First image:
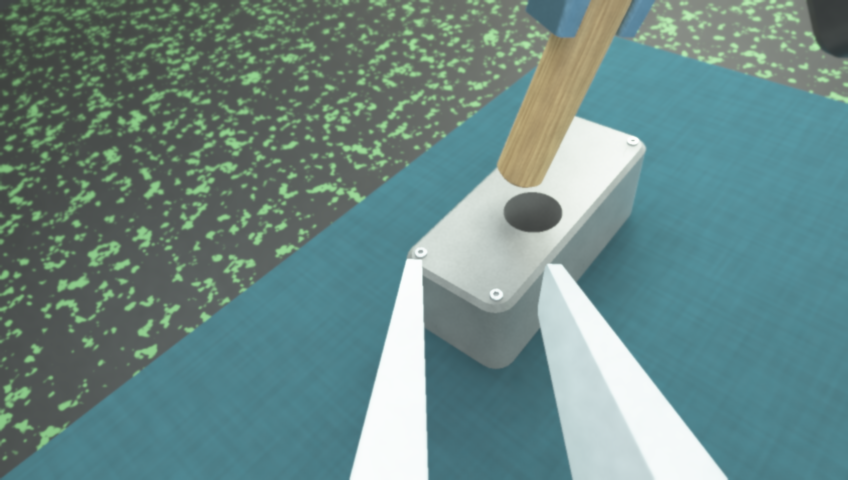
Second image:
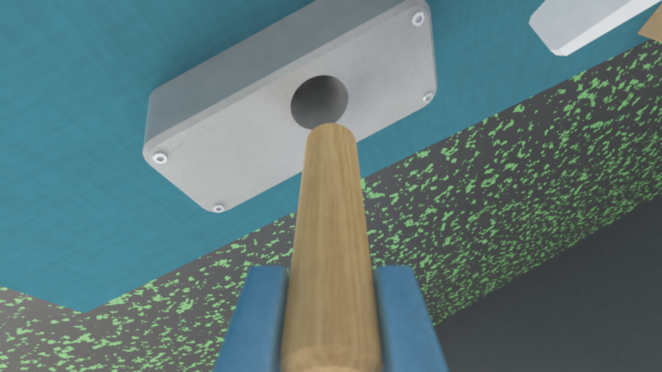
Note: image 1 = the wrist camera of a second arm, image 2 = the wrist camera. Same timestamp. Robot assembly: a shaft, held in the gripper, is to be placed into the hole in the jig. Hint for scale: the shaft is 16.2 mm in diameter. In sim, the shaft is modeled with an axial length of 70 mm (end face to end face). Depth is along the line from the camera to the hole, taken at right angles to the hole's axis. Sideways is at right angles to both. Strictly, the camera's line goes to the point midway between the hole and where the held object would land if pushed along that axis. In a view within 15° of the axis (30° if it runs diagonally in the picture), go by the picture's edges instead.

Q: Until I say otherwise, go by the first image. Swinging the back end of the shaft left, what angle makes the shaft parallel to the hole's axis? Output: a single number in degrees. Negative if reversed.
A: 19

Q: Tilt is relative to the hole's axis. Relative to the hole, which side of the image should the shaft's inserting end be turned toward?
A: Right

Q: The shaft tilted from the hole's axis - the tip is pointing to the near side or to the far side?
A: Near side

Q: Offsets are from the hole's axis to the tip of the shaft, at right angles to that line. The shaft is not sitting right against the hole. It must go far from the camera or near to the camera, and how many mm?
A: Near to the camera, by 6 mm.
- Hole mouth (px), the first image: (532, 211)
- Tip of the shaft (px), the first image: (518, 176)
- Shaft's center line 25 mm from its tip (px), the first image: (546, 112)
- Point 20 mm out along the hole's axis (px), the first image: (535, 166)
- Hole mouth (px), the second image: (320, 104)
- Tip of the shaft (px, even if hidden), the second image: (330, 142)
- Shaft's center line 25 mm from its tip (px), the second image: (330, 192)
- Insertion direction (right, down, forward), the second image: [-0.33, -0.67, 0.66]
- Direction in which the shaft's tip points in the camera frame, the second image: [0.00, -0.63, 0.78]
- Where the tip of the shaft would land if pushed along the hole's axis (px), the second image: (321, 125)
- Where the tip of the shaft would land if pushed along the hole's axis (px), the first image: (517, 198)
